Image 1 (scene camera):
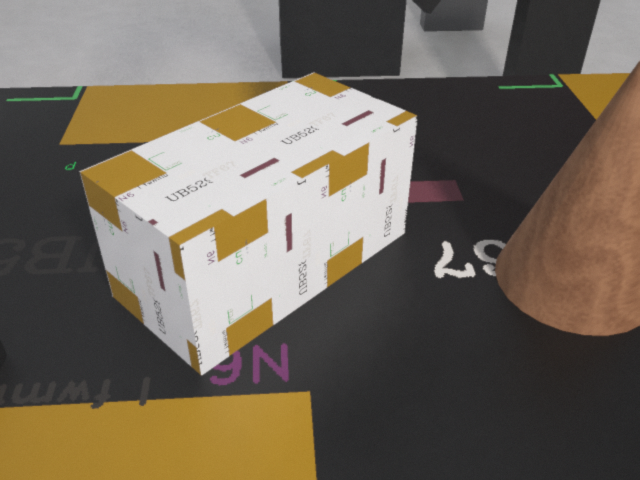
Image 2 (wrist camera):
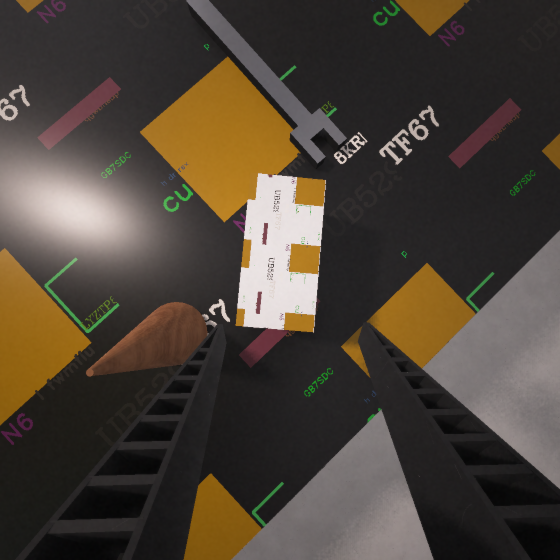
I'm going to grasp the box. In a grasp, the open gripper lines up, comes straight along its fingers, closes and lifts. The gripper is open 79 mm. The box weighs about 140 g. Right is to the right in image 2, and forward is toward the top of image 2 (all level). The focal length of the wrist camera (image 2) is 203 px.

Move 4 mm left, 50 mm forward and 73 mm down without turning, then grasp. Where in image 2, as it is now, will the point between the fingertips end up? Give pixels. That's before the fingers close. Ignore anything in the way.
[281, 262]

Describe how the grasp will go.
It's held firmly, and lifts cleanly.
